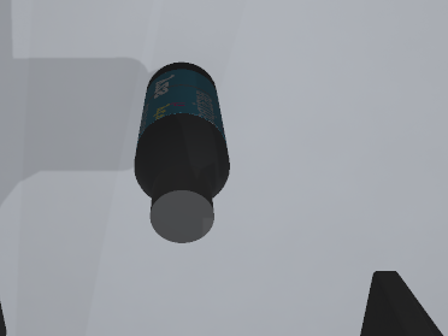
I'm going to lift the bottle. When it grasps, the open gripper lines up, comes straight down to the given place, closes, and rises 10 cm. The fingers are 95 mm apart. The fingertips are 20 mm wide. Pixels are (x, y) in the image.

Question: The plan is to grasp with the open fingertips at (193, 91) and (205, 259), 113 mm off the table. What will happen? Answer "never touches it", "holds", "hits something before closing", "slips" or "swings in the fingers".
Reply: holds
